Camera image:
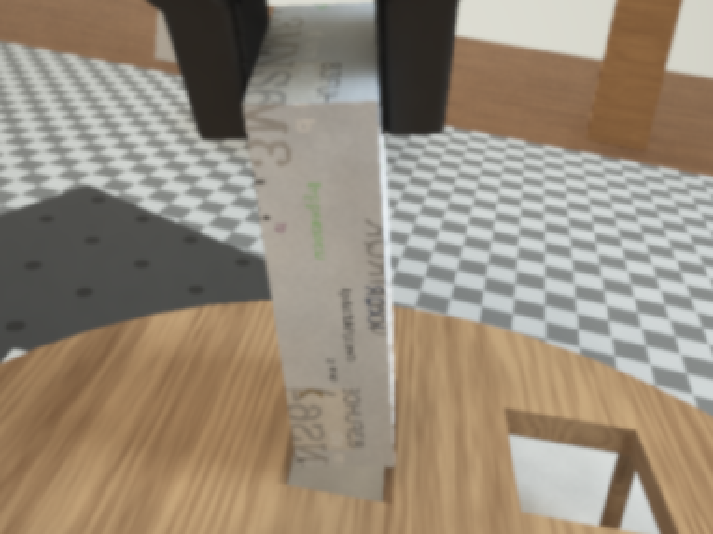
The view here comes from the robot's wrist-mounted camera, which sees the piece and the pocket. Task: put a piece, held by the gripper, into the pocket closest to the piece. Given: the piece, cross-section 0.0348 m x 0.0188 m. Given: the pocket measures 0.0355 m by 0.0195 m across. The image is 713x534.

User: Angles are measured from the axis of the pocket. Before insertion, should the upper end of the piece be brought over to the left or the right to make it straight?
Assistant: right

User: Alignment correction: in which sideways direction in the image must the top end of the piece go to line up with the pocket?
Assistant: Right

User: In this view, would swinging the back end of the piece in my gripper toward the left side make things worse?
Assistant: Yes

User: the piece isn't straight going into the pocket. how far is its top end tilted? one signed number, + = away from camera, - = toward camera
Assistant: -15.4°

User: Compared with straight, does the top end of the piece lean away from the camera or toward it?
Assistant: toward

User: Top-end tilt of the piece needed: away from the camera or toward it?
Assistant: The top end needs tilting 15.4° away from the camera.

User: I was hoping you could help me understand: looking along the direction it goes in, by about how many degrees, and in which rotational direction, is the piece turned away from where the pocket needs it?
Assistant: 3.3° counterclockwise

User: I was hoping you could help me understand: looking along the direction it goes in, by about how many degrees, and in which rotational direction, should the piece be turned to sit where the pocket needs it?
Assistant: 3.3° clockwise
